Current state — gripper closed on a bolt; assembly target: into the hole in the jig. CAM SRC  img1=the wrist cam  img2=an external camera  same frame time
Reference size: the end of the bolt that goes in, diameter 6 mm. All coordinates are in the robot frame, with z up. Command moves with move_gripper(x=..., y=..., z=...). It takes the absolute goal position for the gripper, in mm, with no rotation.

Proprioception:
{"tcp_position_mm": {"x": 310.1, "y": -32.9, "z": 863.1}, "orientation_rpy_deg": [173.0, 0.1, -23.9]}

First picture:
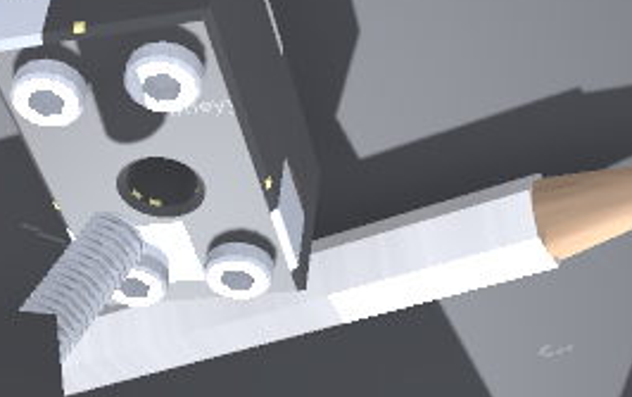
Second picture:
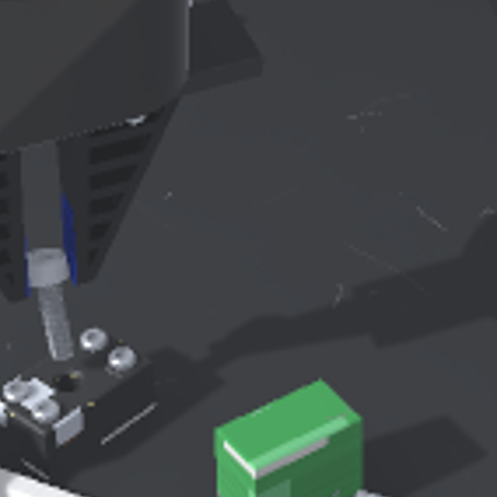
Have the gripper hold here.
move_gripper(x=310.1, y=-32.9, z=863.1)
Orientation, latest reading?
[173.0, 0.1, -23.9]
